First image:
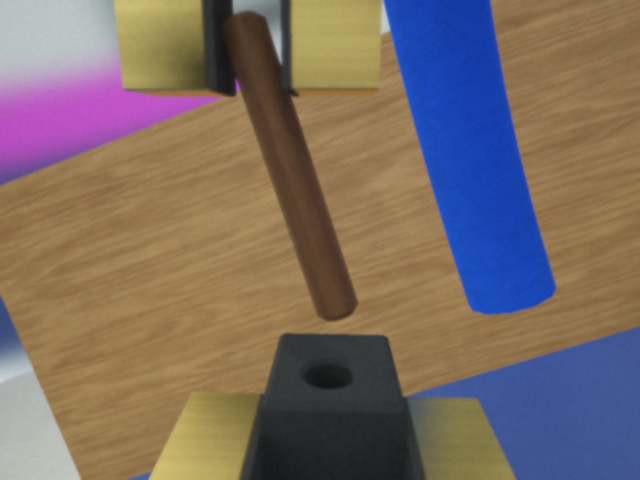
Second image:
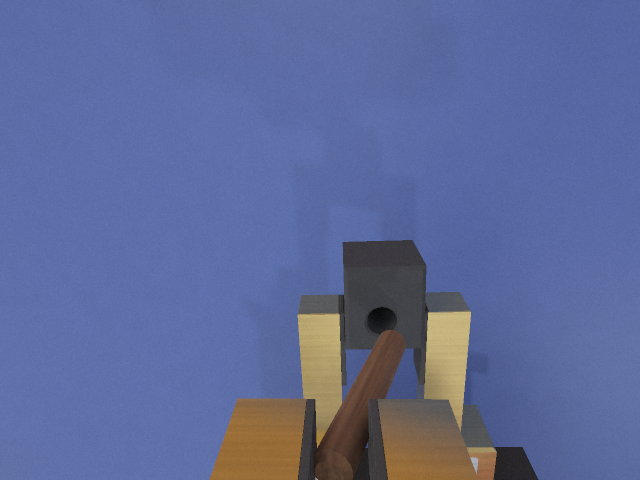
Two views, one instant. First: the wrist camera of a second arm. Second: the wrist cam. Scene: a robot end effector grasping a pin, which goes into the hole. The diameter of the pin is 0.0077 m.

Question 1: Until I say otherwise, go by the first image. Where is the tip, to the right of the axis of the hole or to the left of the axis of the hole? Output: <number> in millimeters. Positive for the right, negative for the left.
2
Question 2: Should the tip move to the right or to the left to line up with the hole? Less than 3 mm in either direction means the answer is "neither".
neither
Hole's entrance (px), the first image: (328, 372)
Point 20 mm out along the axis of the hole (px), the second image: (389, 358)
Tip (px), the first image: (339, 315)
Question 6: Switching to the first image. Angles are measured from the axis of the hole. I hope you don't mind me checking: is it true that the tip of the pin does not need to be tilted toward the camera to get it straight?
Yes
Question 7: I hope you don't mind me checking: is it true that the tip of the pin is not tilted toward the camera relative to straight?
No
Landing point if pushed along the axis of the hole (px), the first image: (339, 372)
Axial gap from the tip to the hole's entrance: 11 mm
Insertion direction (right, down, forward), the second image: [0.04, -0.29, 0.96]
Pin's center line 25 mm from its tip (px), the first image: (295, 180)
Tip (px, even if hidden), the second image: (393, 341)
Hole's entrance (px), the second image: (382, 322)
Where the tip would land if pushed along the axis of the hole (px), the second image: (388, 321)
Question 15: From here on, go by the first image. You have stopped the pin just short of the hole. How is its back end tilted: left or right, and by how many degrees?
Left, 18°
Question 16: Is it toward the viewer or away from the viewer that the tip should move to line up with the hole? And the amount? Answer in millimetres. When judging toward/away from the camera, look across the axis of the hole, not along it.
0 mm
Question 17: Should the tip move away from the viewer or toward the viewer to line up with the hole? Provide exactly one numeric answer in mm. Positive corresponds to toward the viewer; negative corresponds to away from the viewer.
0
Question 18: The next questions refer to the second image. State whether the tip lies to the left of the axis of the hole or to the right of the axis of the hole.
Right
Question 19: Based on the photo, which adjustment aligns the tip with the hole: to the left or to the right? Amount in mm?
2 mm left
